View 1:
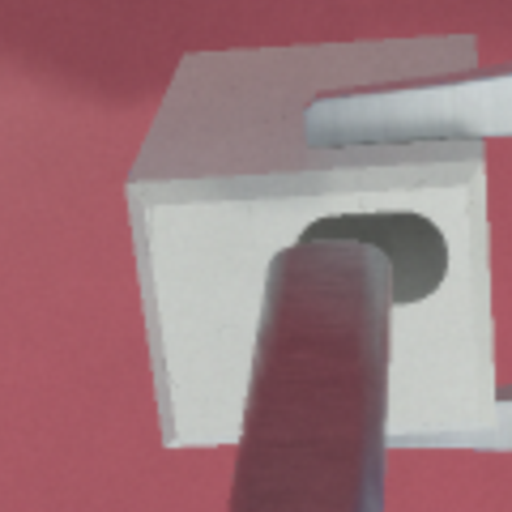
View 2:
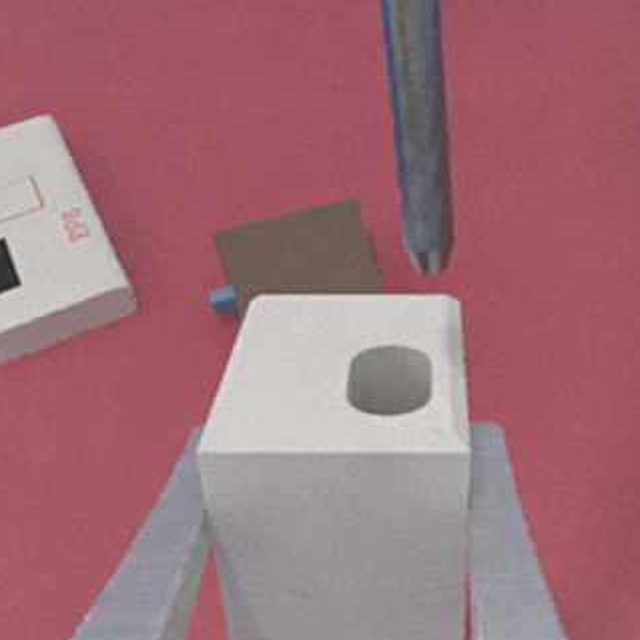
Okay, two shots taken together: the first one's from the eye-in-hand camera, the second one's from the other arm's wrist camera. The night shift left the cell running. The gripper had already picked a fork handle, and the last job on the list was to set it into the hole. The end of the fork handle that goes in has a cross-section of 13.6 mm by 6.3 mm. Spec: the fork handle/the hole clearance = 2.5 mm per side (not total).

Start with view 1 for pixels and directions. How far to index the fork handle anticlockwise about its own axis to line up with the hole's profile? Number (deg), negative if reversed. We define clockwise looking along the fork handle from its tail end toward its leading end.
2
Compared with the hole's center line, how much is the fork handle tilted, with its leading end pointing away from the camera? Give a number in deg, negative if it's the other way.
-5
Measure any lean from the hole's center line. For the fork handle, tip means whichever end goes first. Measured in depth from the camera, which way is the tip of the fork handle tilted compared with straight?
Toward the camera
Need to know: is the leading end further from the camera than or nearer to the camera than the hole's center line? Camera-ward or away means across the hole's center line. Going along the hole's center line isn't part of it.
Nearer
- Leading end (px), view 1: (331, 258)
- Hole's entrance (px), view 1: (370, 260)
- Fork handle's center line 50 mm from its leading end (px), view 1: (308, 485)
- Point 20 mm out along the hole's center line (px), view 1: (365, 320)
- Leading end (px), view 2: (432, 260)
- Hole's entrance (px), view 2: (389, 378)
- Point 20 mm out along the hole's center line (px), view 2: (386, 235)
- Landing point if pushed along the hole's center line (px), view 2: (431, 365)
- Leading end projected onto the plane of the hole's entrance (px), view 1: (337, 214)
